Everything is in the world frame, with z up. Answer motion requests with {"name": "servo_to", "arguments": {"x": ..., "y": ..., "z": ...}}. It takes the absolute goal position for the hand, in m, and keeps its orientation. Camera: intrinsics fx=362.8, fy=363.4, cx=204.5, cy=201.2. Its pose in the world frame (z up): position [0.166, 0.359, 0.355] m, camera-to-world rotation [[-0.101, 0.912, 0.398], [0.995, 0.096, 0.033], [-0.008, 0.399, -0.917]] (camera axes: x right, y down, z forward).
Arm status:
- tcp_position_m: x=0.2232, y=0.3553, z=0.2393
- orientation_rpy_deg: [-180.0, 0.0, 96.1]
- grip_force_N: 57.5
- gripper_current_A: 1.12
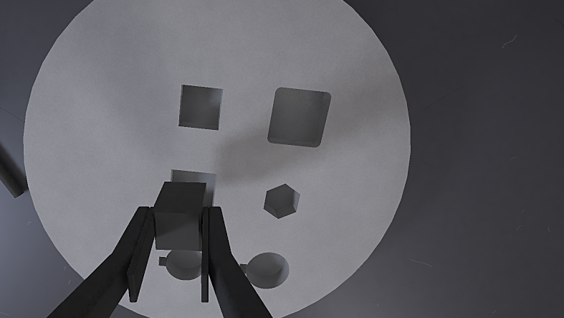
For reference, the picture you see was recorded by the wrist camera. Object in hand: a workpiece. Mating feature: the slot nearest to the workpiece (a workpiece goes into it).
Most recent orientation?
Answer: [-180.0, 0.0, 96.1]

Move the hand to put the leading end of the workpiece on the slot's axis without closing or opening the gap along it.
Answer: {"name": "servo_to", "arguments": {"x": 0.2257, "y": 0.3574, "z": 0.2393}}

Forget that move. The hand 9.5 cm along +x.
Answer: {"name": "servo_to", "arguments": {"x": 0.3182, "y": 0.3553, "z": 0.2393}}
